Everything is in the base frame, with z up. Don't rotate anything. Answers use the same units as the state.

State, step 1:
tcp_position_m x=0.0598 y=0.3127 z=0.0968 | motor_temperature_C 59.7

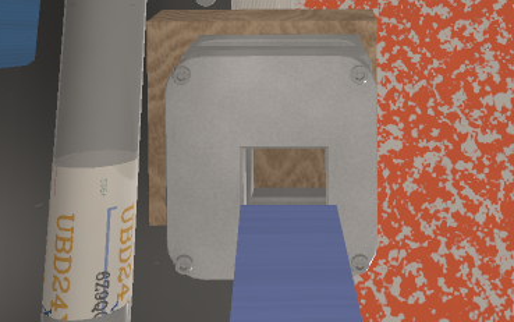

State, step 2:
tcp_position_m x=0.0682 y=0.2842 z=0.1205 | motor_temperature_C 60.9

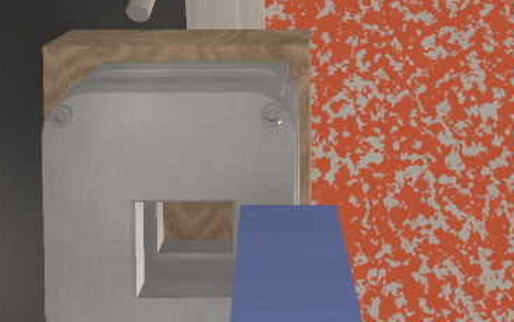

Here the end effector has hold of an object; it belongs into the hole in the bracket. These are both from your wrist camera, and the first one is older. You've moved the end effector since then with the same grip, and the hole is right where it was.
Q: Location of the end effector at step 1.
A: x=0.0598 y=0.3127 z=0.0968

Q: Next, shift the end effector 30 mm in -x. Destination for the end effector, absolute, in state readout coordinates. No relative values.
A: x=0.0382 y=0.2842 z=0.1205
